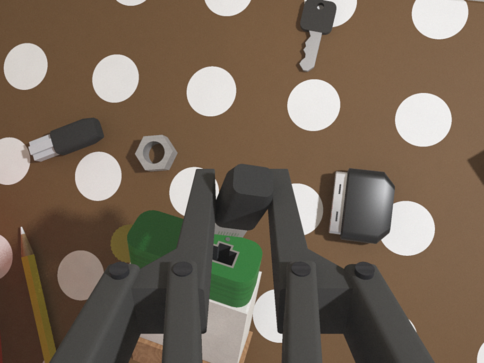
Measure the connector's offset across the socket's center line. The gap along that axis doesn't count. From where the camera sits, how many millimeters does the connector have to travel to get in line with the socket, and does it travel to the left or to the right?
1.6 mm, to the left
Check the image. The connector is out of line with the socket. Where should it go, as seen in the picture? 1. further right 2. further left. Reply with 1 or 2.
2
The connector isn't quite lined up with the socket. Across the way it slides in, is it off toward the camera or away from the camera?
toward
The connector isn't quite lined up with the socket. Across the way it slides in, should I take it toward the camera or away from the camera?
away
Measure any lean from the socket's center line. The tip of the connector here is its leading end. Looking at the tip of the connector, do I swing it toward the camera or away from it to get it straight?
Toward
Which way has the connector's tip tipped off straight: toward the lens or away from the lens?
Away from the lens, by 18°.
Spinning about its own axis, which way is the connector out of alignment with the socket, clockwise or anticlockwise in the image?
It's out anticlockwise.
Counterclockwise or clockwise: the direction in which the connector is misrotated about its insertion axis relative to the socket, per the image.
counterclockwise
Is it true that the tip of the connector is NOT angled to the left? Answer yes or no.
no
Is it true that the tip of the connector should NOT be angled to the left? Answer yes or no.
yes
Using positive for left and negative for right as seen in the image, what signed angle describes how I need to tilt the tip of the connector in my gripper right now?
-8°
